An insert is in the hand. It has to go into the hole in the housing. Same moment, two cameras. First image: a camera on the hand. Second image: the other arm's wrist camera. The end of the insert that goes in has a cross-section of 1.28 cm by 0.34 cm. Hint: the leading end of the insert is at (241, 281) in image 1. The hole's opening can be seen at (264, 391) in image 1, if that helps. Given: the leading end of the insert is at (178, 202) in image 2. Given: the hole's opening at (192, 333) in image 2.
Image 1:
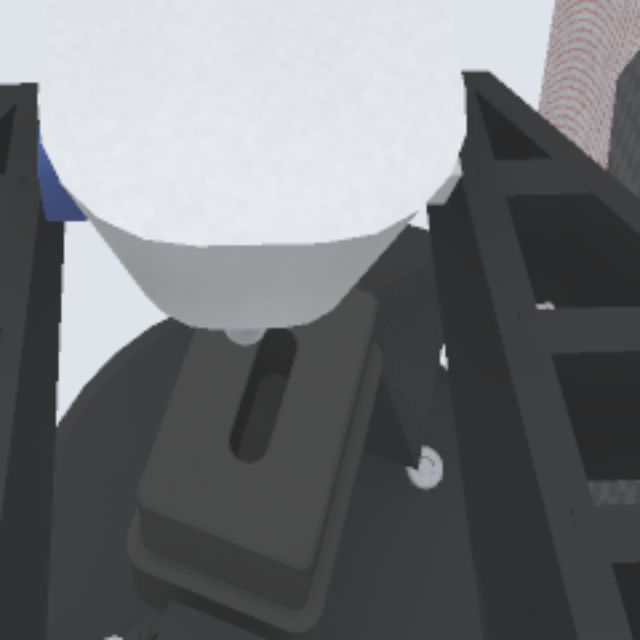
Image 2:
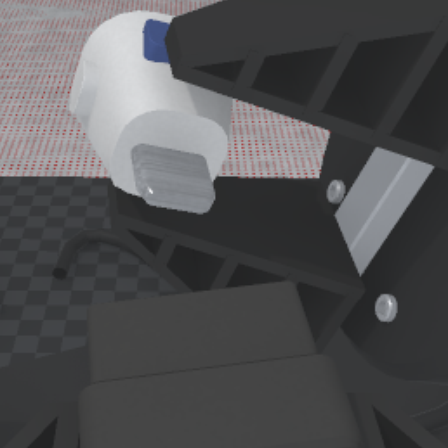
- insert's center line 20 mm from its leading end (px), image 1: (245, 150)
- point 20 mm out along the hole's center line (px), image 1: (269, 292)

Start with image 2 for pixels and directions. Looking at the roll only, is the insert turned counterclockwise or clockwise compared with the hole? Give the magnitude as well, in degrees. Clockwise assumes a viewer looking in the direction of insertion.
21 degrees counterclockwise
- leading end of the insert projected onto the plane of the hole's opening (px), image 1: (239, 397)

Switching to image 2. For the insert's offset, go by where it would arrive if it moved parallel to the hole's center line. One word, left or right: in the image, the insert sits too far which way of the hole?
right

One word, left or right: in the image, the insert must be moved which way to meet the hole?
left
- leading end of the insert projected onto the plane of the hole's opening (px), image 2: (202, 321)

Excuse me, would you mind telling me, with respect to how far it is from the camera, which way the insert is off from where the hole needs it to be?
Too near the camera

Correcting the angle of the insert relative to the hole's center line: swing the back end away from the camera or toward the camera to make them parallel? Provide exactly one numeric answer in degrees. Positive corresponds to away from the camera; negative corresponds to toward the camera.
0

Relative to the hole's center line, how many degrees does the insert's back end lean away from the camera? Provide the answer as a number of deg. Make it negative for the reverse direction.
0

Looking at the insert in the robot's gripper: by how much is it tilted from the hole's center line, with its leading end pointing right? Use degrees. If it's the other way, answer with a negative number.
0

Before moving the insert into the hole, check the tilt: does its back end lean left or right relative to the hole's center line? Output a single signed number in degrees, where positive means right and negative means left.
0

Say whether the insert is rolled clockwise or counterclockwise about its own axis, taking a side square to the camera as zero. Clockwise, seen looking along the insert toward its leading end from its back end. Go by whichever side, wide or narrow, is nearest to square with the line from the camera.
counterclockwise
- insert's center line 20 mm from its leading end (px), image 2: (162, 125)
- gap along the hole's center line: 23.2 mm
